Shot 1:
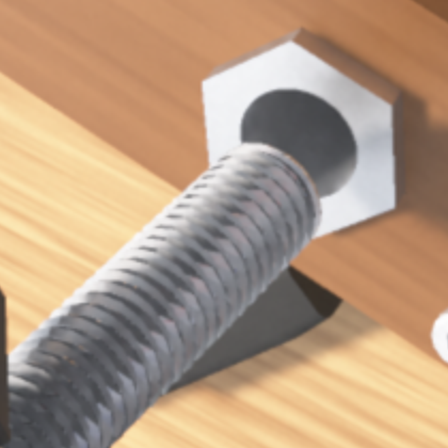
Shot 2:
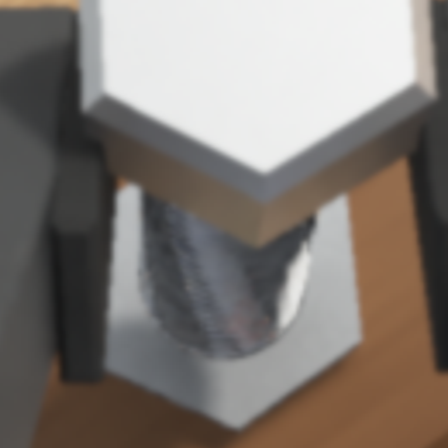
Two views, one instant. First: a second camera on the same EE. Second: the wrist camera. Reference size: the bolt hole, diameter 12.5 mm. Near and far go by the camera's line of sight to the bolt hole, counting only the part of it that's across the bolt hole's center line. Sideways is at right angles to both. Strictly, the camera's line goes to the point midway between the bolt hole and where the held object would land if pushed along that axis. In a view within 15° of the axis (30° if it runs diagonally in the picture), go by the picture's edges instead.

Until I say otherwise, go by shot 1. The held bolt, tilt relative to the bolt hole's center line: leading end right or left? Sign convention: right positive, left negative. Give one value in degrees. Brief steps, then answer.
Leading end at (269, 195)
30 mm back along its center line: (98, 363)
If it were straight, that would be at (133, 370)
The difference has a component of 31.8 px left
At about 11.58 px/mm, that's 31.8 / 11.58 = 2.7 mm
Its tail end leans asin(2.7 / 30) = 5° that way, so its leading end points right
So: +5

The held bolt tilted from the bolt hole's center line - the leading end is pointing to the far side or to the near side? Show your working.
If it were straight, the held bolt would be seen about 39° from end-on
It's seen about 43° from end-on
Its tail end leans 43 - 39 = 4° to the far side, so its leading end points to the near side
So: near side

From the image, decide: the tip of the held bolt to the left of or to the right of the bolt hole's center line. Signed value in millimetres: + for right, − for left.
+0.9

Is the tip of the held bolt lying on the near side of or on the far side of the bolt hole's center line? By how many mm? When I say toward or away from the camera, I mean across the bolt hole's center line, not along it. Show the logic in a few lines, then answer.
Leading end at (269, 195), bolt hole at (298, 144)
Gap along the axis ≈ 10.6 mm
Pushed straight in, it lands at (311, 141)
Its miss has a component of 10.5 px to the near side
Scale that way ≈ 8.21 px/mm
Offset = 10.5 / 8.21 = 1.3 mm
So: near side, 1.3 mm
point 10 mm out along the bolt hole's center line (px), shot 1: (258, 195)
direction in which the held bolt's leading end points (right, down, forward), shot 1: [0.58, -0.54, 0.61]
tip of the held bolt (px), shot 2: (219, 279)
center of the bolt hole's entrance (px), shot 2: (223, 277)
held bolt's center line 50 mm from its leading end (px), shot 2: (246, 69)
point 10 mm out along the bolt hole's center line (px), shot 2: (221, 259)
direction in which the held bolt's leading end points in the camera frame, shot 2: [-0.02, 0.31, 0.95]
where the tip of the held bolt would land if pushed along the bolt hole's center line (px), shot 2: (221, 297)

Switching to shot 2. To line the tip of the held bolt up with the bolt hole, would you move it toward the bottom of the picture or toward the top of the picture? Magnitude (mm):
up, 1.5 mm
